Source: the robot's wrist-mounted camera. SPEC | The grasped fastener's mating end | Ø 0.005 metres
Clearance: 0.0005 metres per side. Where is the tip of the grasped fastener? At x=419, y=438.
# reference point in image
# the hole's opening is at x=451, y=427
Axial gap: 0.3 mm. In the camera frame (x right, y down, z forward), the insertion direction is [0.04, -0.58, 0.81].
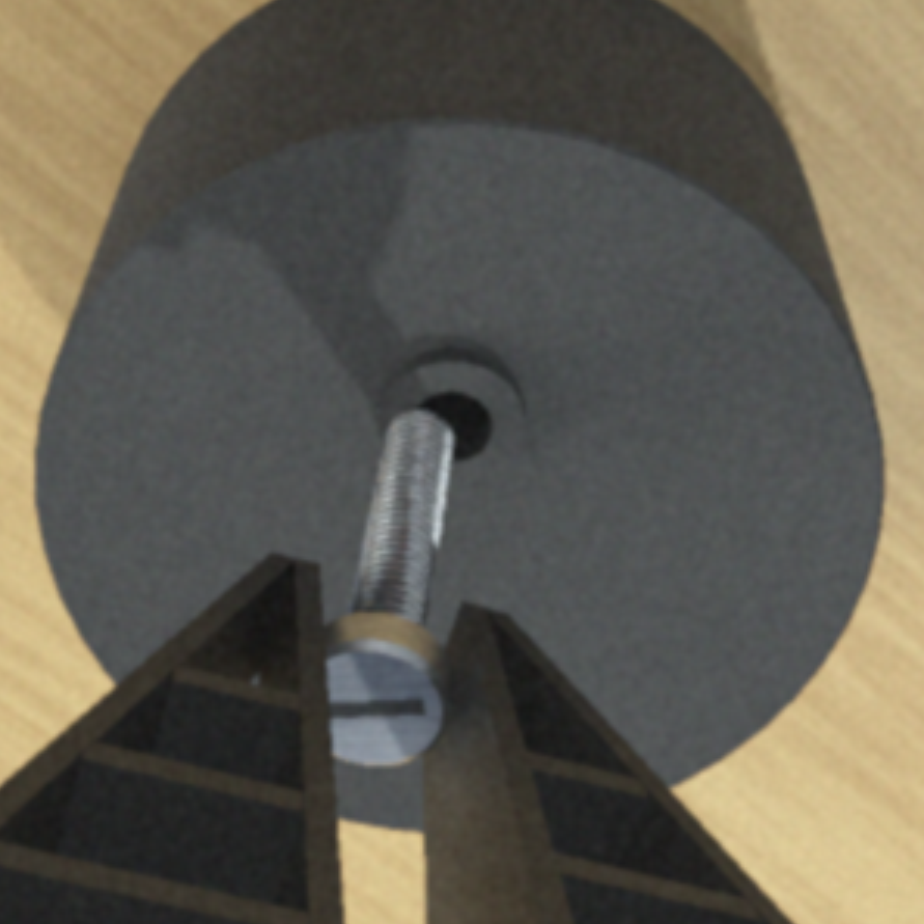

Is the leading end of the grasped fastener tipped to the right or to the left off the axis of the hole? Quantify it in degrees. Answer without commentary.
3 deg right

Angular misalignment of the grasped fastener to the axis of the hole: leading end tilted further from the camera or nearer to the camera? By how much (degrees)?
1 deg further

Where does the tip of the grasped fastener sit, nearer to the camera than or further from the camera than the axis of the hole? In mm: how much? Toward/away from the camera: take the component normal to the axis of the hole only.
0.8 mm further

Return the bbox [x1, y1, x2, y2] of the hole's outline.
[410, 391, 493, 462]

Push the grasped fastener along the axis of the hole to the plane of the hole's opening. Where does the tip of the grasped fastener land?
x=419, y=435

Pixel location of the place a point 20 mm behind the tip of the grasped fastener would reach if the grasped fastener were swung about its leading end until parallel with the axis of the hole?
x=410, y=597

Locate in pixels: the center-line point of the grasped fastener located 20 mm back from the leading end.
x=391, y=592

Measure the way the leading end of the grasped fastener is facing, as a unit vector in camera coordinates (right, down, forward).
[0.10, -0.57, 0.82]
